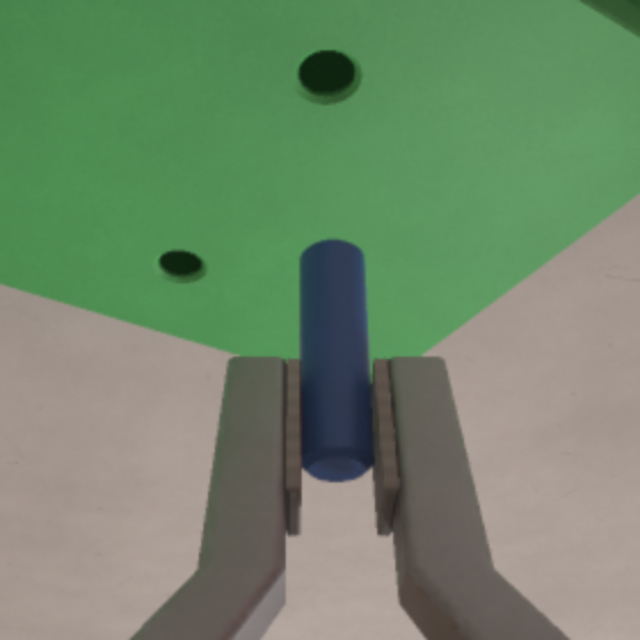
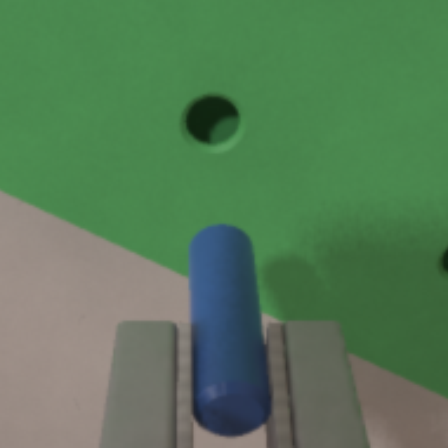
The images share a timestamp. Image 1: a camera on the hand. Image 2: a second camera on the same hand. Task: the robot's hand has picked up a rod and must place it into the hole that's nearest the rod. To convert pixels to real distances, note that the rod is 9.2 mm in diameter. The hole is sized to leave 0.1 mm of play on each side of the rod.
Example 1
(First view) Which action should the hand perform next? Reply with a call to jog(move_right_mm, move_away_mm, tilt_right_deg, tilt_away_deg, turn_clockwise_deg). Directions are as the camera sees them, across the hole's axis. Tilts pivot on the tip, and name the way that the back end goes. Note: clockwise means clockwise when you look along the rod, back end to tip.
jog(0.1, 0.0, 0, 0, 0)
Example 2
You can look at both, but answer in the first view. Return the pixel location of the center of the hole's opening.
(326, 77)
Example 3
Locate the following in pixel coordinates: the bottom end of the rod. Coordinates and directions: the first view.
(332, 255)
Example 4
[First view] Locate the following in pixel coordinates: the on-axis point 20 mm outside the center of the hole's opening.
(329, 169)
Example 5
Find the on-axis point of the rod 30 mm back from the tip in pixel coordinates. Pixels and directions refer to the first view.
(336, 447)
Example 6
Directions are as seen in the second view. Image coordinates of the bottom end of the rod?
(220, 247)
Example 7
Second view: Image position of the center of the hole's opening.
(212, 124)
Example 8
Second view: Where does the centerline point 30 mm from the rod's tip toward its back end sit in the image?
(231, 396)
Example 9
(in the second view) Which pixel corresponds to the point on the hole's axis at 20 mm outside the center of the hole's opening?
(216, 186)
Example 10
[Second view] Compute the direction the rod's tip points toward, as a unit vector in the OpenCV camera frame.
[-0.01, -0.66, 0.75]
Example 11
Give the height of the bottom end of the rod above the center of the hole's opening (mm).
36.3 mm
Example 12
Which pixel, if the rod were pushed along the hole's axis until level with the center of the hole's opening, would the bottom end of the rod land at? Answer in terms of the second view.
(213, 123)
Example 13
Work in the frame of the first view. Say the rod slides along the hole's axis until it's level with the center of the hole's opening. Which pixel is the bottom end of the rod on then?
(326, 77)
